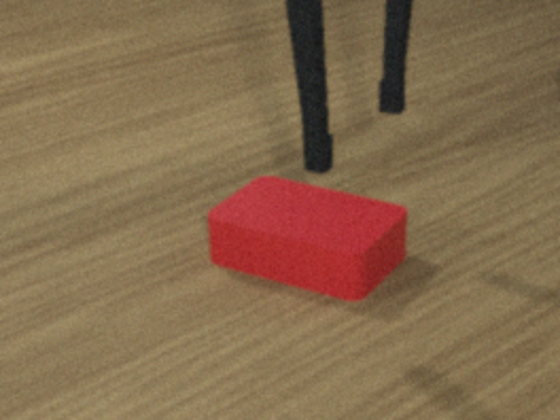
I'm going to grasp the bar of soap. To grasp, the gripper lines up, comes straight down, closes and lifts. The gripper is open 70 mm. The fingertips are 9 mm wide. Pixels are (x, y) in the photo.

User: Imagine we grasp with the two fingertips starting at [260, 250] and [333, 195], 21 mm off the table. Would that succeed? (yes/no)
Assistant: yes
